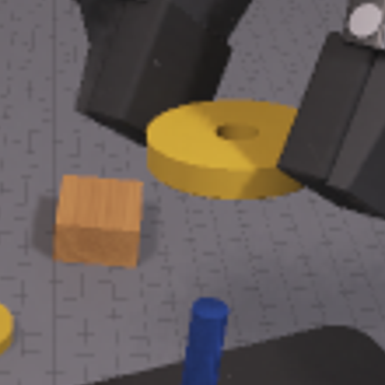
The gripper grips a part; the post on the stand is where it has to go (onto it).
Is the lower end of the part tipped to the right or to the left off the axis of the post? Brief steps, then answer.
Lower end at (235, 162)
10 mm back along its center line: (237, 100)
If it were straight, that would be at (244, 102)
The difference has a component of 7.3 px to the left
At about 6.8 px/mm, that's 7.3 / 6.8 = 1.1 mm
Its tail end leans asin(1.1 / 10) = 6° that way, so its lower end points to the right
So: Right
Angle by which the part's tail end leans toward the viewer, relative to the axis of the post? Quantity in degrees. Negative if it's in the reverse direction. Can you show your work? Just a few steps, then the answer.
If it were straight, the part would be seen about 62° from end-on
It's seen about 66° from end-on
Its tail end leans 66 - 62 = 4° away from the viewer, so its lower end points toward the viewer
So: -4
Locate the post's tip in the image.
(210, 308)
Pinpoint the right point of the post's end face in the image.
(228, 310)
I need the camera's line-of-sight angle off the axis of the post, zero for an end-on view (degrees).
55
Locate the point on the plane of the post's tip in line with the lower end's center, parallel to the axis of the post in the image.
(214, 301)
